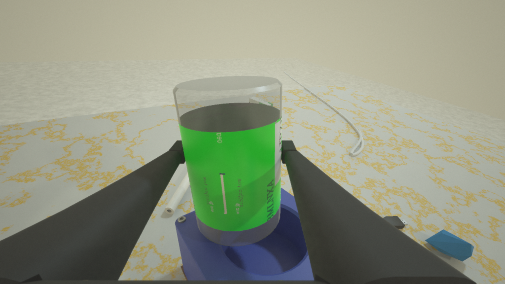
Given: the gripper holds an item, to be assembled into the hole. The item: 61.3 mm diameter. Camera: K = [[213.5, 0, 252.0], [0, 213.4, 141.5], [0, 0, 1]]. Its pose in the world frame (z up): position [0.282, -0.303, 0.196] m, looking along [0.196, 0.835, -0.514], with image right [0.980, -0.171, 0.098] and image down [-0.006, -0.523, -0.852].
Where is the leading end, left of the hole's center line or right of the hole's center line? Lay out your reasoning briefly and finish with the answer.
Leading end at (239, 213), hole at (264, 230)
Gap along the axis ≈ 8.5 mm
Pushed straight in, it lands at (239, 222)
Its miss has a component of 25.0 px left
Scale that way ≈ 1.34 px/mm
Offset = 25.0 / 1.34 = 18.7 mm
Final answer: Left
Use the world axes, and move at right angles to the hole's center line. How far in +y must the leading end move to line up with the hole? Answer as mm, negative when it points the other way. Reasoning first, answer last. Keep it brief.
Move right ≈ 18.6 mm, along [0.98, -0.16, 0.10]
Move away from the camera ≈ -8.2 mm, along [0.18, 0.98, -0.13]
y: 18.6 × -0.16 + -8.2 × 0.98 = -11.0 mm
Final answer: -11.0
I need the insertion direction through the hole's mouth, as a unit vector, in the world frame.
[0.07, -0.15, -0.99]
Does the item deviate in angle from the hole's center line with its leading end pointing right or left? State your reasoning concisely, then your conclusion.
Leading end at (239, 213)
50 mm back along its center line: (234, 153)
If it were straight, that would be at (237, 153)
The difference has a component of 3.0 px left
At about 1.53 px/mm, that's 3.0 / 1.53 = 2.0 mm
Its rear end leans asin(2.0 / 50) = 2° that way, so its leading end points right
Final answer: Right
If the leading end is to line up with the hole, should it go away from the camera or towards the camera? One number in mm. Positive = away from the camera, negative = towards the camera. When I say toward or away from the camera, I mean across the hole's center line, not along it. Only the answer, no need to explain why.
-8.2
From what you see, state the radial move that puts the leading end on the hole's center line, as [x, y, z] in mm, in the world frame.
[16.8, -11.1, 2.9]
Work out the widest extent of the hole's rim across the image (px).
89 px
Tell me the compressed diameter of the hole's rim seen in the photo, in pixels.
70 px
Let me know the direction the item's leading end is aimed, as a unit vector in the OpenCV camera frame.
[0.04, 0.92, 0.40]
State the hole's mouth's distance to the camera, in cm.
16.9 cm
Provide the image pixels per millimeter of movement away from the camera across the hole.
1.1
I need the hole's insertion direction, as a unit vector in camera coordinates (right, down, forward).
[0.00, 0.92, 0.40]
